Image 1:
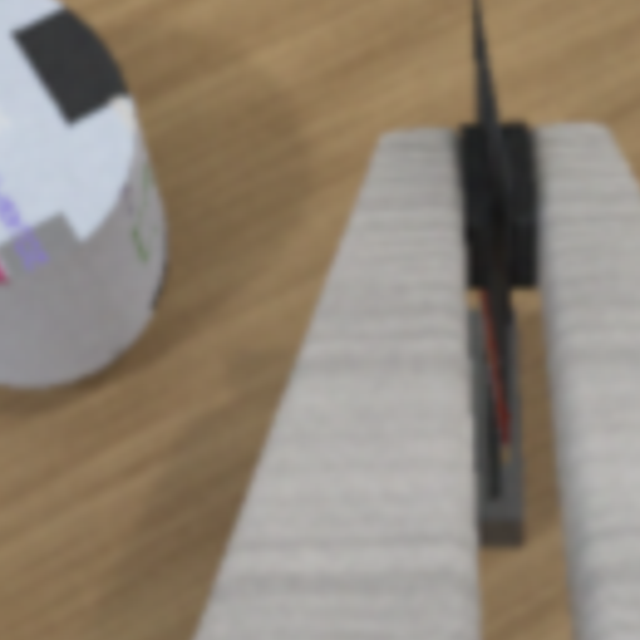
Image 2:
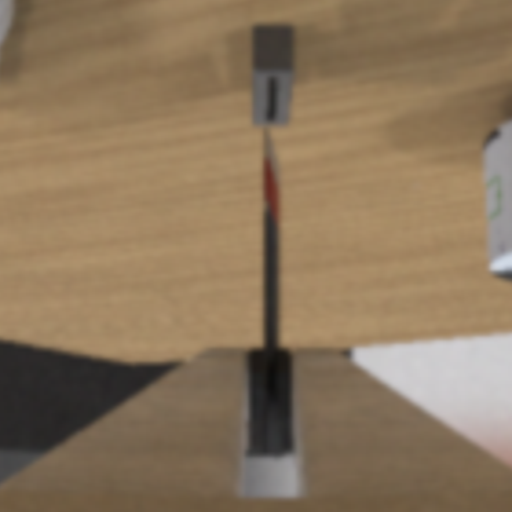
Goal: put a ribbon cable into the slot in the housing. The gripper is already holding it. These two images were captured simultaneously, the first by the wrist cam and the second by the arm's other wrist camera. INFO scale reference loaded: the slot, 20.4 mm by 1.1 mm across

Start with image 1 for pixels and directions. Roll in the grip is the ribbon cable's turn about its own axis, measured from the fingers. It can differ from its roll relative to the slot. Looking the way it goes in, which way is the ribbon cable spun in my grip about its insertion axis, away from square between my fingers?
Counterclockwise

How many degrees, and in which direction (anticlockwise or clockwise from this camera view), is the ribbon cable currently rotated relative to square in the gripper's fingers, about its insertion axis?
5°, anticlockwise

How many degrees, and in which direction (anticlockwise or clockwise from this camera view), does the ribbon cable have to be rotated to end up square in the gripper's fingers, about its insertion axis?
5°, clockwise

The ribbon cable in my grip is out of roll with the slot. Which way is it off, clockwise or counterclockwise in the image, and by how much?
Counterclockwise, by 6°.
